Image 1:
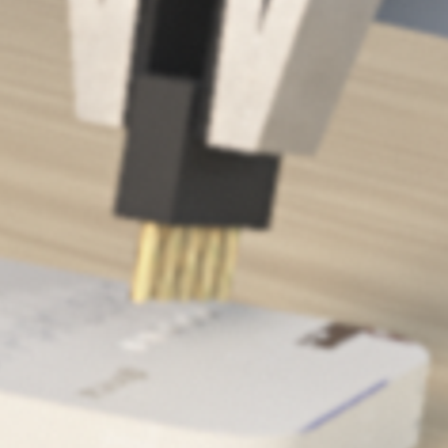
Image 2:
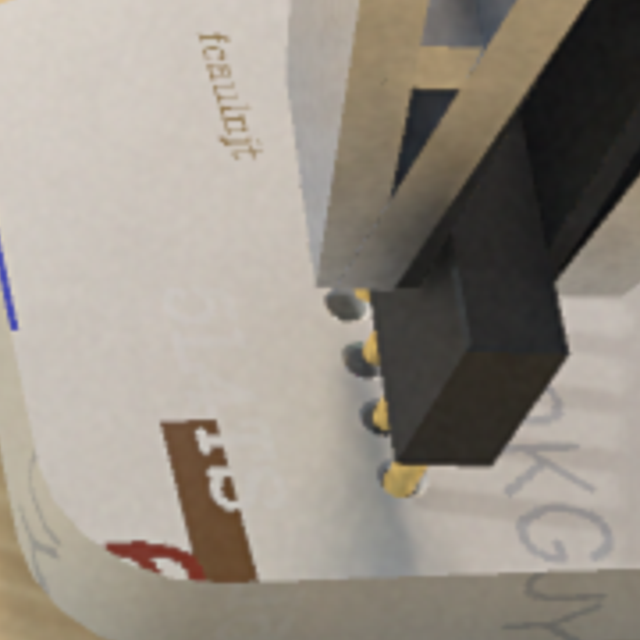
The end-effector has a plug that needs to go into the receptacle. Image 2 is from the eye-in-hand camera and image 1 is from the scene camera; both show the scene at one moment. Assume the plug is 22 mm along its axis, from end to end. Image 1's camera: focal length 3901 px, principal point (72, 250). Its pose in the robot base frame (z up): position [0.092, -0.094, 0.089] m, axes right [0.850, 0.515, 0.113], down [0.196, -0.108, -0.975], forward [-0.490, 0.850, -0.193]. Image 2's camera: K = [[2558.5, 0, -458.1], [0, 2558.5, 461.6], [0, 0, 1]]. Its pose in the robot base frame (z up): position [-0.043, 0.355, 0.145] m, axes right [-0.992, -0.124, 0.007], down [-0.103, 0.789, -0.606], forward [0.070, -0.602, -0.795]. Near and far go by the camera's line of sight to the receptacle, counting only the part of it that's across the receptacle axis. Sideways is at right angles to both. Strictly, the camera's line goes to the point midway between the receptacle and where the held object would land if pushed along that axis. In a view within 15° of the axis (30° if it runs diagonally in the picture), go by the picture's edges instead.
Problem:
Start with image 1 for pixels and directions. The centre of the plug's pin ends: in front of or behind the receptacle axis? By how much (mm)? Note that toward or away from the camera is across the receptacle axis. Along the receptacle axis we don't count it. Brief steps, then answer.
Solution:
Image 1: bottom at (180, 300), receptacle at (168, 329)
Image 2: bottom at (377, 353), receptacle at (365, 360)
Let g be the gap along the axis, d the offset away from image 1's camera, and s the offset to the right in image 1
s ≈ 0.7 mm
In image 1 it looks 2.9 mm out along the axis: 0.98 g + 0.21 d = 2.9
In image 2 it looks 0.6 mm across the axis (right is positive): 0.75 d - 0.66 s = 0.6
Solving: g = 2.7 mm, d = 1.4 mm
Answer: 1.4 mm behind

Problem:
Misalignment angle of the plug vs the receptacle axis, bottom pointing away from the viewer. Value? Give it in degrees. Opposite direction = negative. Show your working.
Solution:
If it were straight, the plug would be seen about 78° from end-on
It's seen about 86° from end-on
Its top leans 86 - 78 = 8° away from the viewer, so its bottom points toward the viewer
Answer: -8

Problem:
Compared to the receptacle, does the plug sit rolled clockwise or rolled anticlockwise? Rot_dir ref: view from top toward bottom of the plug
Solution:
clockwise

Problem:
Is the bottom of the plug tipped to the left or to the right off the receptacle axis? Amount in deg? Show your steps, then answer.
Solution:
Bottom at (180, 300)
10 mm back along its center line: (196, 200)
If it were straight, that would be at (192, 201)
The difference has a component of 4.6 px to the right
At about 10.19 px/mm, that's 4.6 / 10.19 = 0.5 mm
Its top leans asin(0.5 / 10) = 3° that way, so its bottom points to the left
Answer: 3° left
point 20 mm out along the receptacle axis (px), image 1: (193, 129)
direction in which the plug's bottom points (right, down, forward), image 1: [-0.16, 0.98, 0.06]
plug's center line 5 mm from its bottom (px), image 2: (400, 313)
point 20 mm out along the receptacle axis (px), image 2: (449, 157)
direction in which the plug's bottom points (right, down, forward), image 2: [-0.01, 0.49, 0.87]
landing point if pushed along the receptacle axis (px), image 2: (367, 378)
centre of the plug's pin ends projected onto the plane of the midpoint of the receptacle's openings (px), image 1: (176, 327)

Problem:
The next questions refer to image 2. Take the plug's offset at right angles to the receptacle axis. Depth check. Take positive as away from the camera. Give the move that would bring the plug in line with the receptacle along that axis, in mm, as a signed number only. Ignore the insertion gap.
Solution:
+1.5

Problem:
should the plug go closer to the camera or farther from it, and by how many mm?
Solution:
farther from the camera, 1.5 mm
